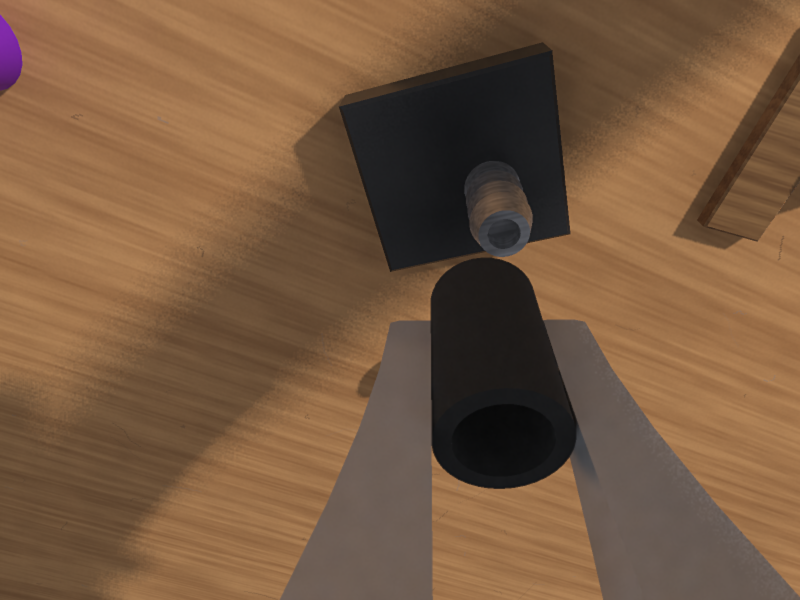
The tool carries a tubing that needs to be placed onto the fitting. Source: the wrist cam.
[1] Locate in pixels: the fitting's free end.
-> (504, 234)
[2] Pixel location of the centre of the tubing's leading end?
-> (482, 302)
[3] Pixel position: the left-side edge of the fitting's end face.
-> (478, 239)
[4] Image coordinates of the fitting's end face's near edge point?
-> (499, 211)
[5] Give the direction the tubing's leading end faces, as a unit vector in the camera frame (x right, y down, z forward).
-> [0.03, -0.56, 0.83]
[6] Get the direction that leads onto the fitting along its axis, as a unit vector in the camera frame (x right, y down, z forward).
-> [0.03, -0.56, 0.83]
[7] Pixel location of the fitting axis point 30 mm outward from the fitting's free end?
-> (525, 315)
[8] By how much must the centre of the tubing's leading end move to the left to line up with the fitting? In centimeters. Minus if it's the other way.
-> -0.69
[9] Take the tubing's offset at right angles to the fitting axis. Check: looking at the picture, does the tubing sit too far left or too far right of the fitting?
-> Too far left
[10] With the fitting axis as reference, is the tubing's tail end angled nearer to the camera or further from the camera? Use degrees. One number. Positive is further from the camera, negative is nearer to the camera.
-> 0
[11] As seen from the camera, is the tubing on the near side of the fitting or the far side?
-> far
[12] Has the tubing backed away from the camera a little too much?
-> Yes
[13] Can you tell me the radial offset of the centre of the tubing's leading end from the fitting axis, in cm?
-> 0.81
